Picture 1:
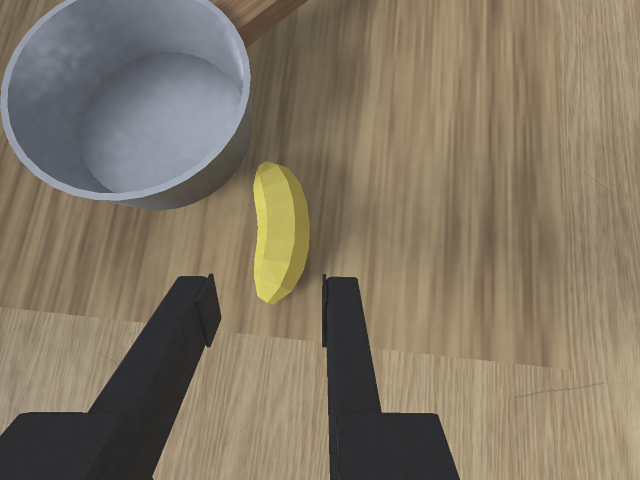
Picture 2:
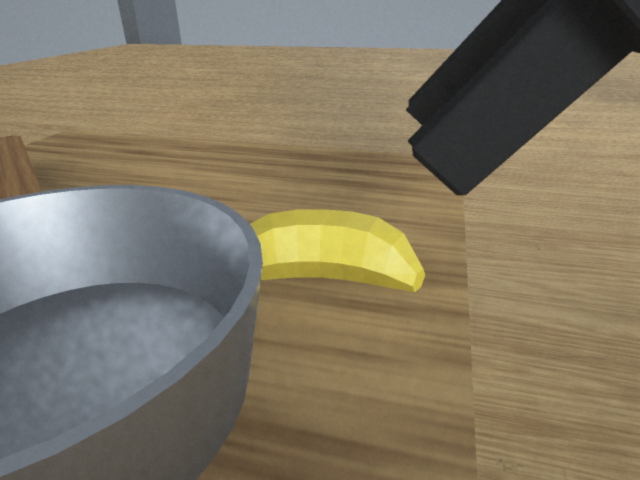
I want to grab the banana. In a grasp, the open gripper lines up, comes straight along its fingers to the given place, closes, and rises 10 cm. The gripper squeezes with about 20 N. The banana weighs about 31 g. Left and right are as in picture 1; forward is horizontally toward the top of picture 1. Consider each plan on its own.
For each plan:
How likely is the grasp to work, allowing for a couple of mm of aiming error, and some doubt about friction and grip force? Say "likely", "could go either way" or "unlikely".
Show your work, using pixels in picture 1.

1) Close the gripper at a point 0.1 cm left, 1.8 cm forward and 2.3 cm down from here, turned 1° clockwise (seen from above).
Open fingertips: (233, 259) and (319, 260)
Their height above the table: 3.4 cm
Way in: clear.
Between the pads: nothing. They close 0.6 cm short of it.
Answer: unlikely

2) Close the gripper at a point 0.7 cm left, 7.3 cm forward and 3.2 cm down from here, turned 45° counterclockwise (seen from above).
Open fingertips: (242, 185) and (297, 135)
Their height above the table: 2.4 cm
Way in: clear.
The fingers overlap it by 1.0 cm from their tips.
They meet a corner or a slope.
That's too steep for friction to hold.
Answer: unlikely
